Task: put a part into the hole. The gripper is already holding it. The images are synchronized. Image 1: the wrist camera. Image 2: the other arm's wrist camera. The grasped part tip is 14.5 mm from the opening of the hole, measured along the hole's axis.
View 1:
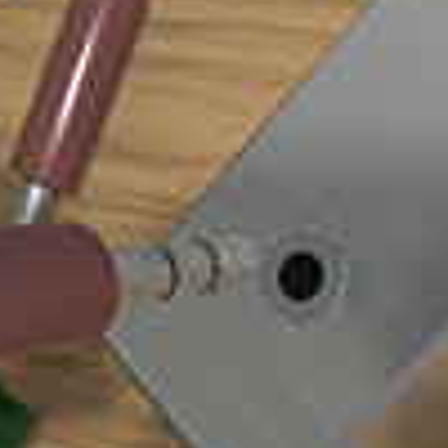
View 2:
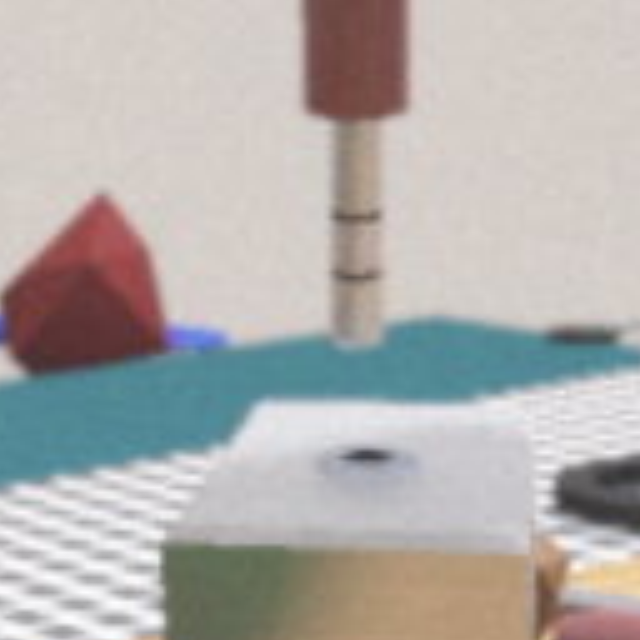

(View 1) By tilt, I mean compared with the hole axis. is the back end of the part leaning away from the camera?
yes
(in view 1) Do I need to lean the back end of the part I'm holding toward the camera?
Yes.
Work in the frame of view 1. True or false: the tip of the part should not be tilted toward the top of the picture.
True
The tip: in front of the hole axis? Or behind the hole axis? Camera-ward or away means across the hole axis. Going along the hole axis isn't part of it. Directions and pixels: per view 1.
behind
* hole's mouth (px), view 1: (300, 276)
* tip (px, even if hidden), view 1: (241, 261)
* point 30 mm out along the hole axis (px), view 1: (183, 255)
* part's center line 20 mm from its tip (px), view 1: (134, 275)
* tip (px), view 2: (356, 341)
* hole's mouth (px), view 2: (367, 456)
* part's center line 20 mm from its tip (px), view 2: (356, 187)
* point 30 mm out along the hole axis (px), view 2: (365, 217)
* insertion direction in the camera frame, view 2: [0.02, 1.00, 0.10]
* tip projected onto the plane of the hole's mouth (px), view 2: (357, 457)
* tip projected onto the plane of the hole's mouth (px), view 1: (293, 271)
